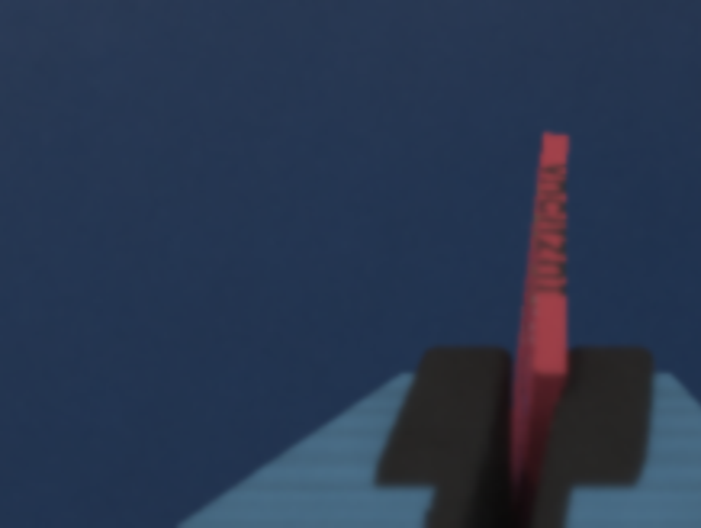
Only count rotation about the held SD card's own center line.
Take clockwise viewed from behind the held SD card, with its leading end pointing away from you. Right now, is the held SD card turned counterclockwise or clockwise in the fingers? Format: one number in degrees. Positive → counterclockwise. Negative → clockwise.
-7

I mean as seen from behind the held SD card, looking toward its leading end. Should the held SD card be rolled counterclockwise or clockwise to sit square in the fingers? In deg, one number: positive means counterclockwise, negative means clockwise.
7

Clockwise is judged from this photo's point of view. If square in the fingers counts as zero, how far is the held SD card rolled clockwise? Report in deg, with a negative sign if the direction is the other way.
7

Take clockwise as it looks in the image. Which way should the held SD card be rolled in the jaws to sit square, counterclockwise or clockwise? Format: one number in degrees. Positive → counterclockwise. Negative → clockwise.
7
